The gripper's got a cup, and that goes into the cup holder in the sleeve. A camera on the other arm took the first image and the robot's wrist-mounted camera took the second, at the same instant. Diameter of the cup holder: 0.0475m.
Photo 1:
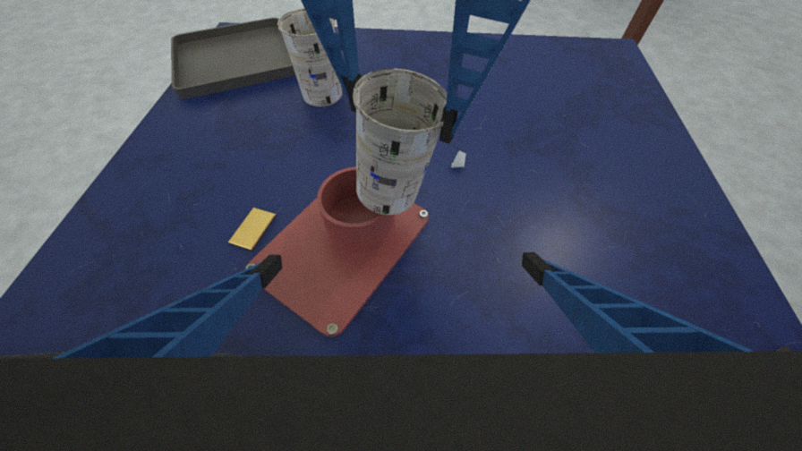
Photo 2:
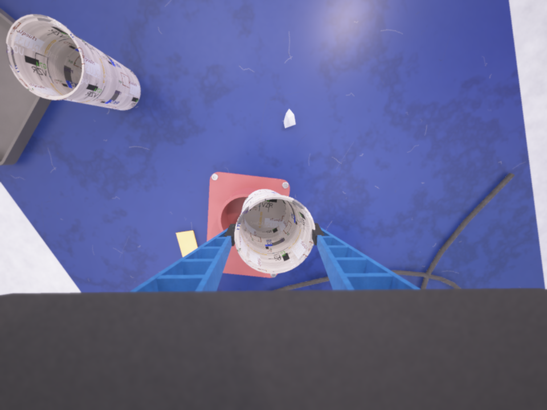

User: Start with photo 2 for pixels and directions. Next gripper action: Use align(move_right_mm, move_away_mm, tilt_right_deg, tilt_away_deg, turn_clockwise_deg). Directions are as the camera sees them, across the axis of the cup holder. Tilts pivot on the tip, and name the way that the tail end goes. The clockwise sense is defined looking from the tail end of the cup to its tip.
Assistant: align(-14.6, 15.5, -6, 6, 0)
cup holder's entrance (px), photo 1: (355, 194)
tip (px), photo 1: (386, 190)
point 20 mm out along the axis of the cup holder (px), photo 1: (352, 175)
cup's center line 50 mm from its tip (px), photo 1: (397, 133)
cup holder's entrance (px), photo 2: (245, 221)
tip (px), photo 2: (264, 210)
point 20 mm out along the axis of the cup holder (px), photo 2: (242, 228)
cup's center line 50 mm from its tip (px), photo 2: (271, 225)
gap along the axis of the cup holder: 3.2 mm
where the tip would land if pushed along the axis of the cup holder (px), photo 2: (264, 210)
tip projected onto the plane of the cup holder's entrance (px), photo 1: (386, 193)
